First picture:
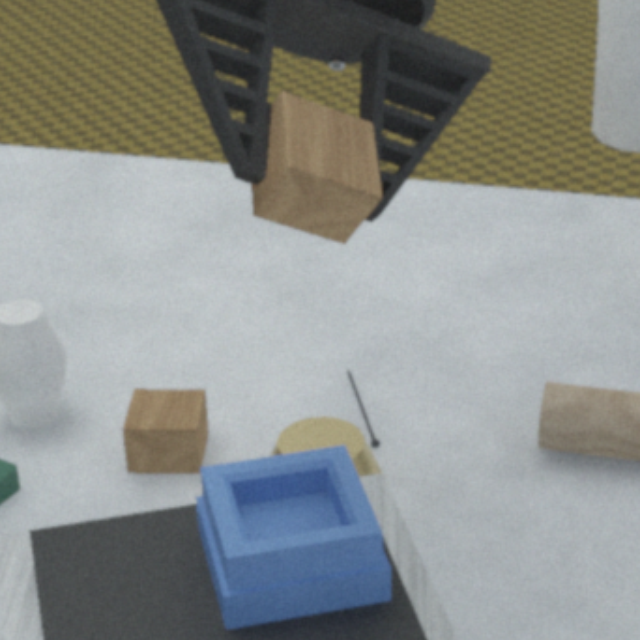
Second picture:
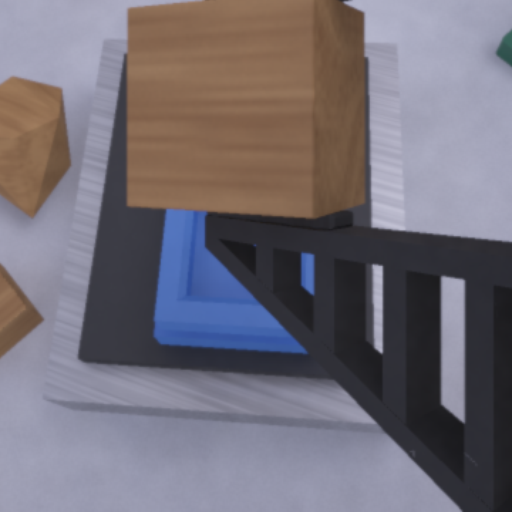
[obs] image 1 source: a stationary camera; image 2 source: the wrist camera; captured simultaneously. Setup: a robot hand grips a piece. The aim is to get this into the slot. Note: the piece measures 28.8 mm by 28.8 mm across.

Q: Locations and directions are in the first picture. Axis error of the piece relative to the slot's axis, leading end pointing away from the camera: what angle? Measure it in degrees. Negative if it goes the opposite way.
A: 20

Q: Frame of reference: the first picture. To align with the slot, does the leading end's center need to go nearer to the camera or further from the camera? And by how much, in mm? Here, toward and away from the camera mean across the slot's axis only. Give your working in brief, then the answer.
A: The first picture: leading end at (295, 193), slot at (288, 498)
The second picture: leading end at (277, 109), slot at (244, 242)
Let g be the gap along the axis, d the offset away from the first picture's camera, and s the offset to the right in the first picture
s ≈ 5.9 mm
In the first picture it looks 86.0 mm out along the axis: 0.8 g + 0.6 d = 86.0
In the second picture it looks 9.1 mm across the axis (right is positive): 0.91 d - 0.41 s = 9.1
Solving: g = 98.0 mm, d = 12.7 mm
Final answer: Nearer, 12.7 mm

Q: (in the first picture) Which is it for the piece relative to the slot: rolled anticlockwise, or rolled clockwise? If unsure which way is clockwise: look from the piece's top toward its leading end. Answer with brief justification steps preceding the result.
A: Across its leading end, its midline runs from (250, 178) to (340, 207)
Matched to the slot, that would run from (250, 180) to (340, 205)
So it's rolled about 4° clockwise
Final answer: Clockwise

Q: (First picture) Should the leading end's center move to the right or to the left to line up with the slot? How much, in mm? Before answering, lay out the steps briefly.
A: Leading end at (295, 193), slot at (288, 498)
Gap along the axis ≈ 98.1 mm
Pushed straight in, it lands at (306, 473)
Its miss has a component of 18.9 px to the right
Scale that way ≈ 3.2 px/mm
Offset = 18.9 / 3.2 = 5.9 mm
Final answer: Left, 5.9 mm

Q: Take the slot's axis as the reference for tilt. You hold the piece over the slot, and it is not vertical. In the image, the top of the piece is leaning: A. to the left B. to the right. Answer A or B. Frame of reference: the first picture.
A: B

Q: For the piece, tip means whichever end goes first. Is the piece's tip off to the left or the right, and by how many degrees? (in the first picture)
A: The left, 29°
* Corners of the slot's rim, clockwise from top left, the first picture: (229, 477), (326, 462), (350, 520), (247, 537)
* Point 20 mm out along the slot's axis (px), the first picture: (286, 445)
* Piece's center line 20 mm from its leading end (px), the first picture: (329, 147)
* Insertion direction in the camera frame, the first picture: [0.01, 0.84, 0.55]
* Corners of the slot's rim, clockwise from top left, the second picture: (194, 189), (300, 193), (298, 300), (184, 293)
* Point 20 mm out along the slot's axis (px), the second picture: (240, 219)
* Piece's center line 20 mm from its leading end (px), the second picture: (218, 105)
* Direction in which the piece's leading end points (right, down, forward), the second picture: [0.49, 0.00, 0.87]
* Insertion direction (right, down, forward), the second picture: [0.09, 0.44, 0.89]
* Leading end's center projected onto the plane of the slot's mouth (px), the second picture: (282, 272)

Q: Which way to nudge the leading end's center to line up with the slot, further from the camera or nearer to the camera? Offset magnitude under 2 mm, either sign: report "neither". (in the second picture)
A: Further

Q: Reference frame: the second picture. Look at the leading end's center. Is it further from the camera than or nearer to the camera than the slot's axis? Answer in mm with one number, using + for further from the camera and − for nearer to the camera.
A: -9.8
